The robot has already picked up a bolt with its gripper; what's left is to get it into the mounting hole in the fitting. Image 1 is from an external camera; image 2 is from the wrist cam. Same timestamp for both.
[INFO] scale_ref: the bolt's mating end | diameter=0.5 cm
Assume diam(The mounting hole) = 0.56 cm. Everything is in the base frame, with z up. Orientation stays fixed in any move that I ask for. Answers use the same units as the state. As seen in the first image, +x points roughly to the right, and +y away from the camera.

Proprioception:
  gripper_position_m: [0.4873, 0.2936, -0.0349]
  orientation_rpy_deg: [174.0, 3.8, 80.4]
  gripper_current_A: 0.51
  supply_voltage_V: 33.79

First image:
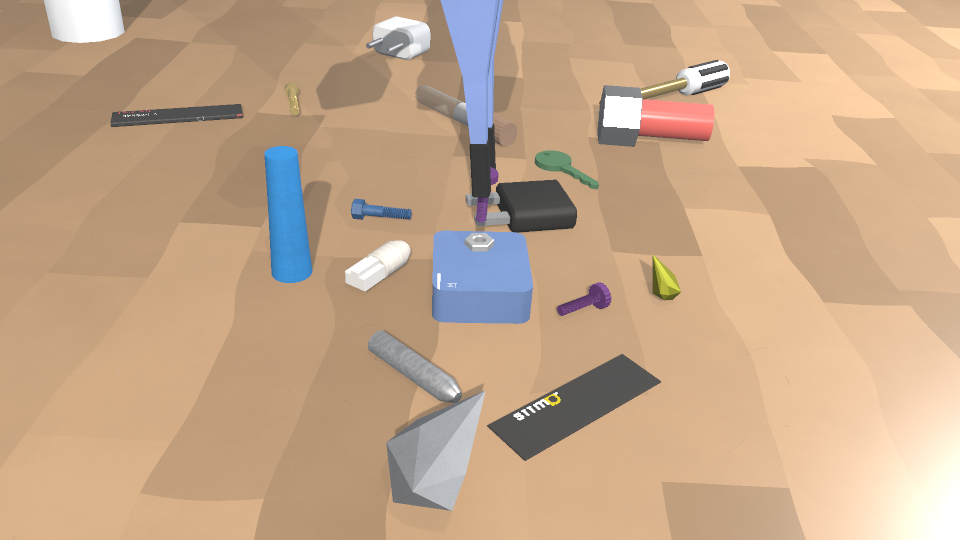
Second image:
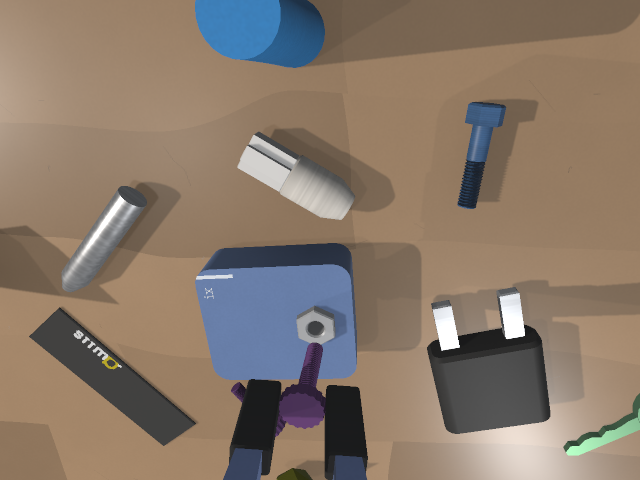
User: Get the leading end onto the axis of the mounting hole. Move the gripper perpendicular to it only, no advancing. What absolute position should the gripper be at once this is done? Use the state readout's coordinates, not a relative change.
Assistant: [0.4870, 0.2928, -0.0349]
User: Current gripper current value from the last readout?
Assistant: 0.51 A
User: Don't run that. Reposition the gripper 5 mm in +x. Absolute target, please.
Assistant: [0.4923, 0.2936, -0.0349]
